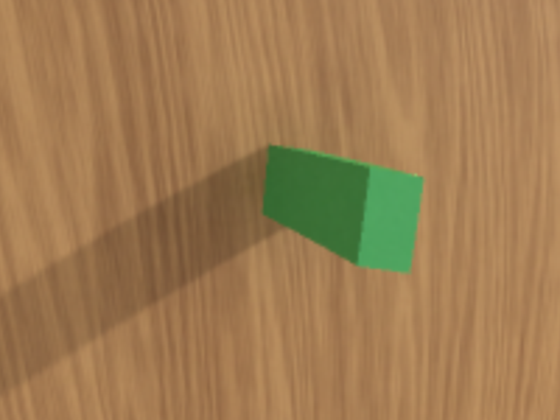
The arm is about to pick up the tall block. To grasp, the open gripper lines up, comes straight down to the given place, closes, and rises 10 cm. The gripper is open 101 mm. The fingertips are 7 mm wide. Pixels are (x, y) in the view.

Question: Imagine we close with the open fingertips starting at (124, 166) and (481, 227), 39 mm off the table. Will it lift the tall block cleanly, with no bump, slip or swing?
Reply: Yes
